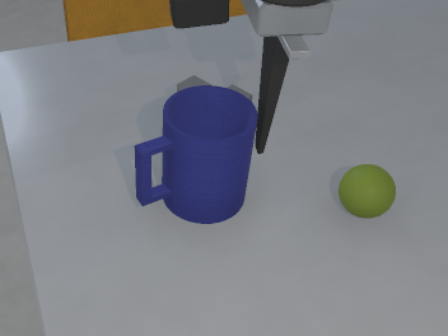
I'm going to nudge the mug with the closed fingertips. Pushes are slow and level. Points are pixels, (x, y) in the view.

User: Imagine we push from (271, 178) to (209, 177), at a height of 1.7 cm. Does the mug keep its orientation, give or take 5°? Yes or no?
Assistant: No
